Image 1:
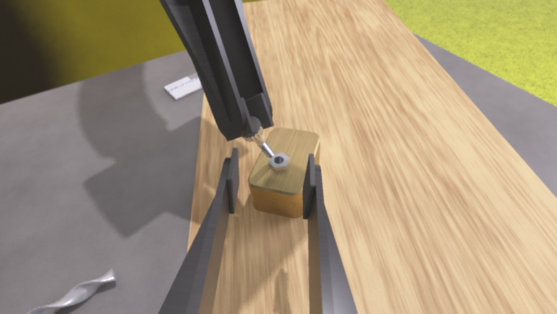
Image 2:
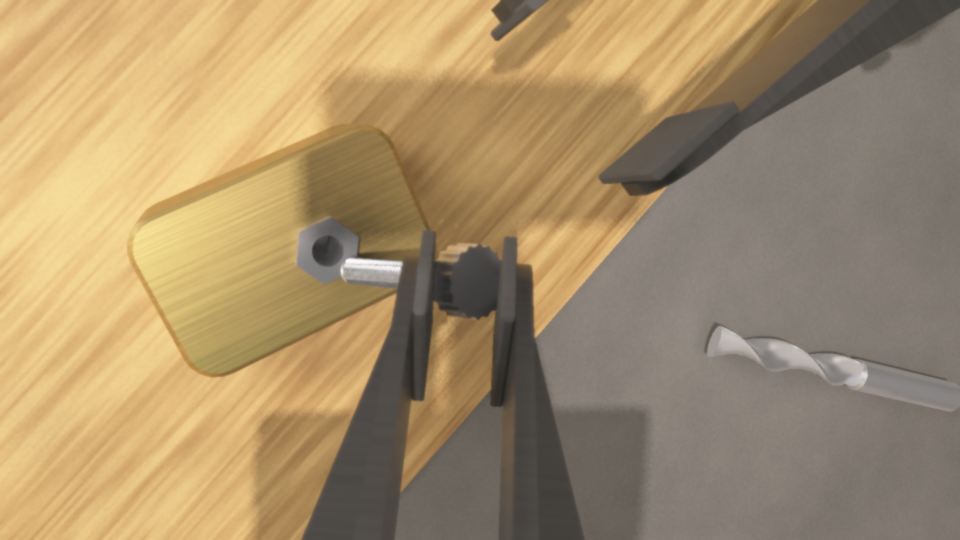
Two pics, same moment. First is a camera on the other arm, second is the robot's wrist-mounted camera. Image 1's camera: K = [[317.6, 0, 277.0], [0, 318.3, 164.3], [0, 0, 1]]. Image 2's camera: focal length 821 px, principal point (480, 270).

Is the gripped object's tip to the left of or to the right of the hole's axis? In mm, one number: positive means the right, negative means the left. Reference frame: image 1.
-4.6
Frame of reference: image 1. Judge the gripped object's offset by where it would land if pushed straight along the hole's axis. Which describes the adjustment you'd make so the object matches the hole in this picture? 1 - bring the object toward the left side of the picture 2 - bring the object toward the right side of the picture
2
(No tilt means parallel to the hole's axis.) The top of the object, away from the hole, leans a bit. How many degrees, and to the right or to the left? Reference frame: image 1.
13° to the left
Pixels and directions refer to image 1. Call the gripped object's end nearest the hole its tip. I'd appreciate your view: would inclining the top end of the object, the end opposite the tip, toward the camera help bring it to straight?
No
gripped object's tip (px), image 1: (270, 154)
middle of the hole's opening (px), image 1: (278, 160)
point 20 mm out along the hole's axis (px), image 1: (276, 135)
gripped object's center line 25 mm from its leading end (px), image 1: (256, 136)
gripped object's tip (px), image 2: (351, 270)
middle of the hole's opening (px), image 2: (327, 251)
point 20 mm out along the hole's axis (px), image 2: (343, 268)
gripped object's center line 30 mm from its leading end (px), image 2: (452, 279)
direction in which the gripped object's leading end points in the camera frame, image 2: [-0.67, -0.05, 0.74]
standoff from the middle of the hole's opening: 6.0 mm
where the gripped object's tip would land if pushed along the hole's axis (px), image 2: (346, 265)
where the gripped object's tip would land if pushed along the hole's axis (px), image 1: (271, 161)
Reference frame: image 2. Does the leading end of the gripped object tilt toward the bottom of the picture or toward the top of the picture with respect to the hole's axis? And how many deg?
down, 5°
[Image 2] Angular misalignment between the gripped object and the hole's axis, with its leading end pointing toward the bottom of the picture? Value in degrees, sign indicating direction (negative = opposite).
5
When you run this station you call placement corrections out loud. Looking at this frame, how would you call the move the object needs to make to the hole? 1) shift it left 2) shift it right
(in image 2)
1
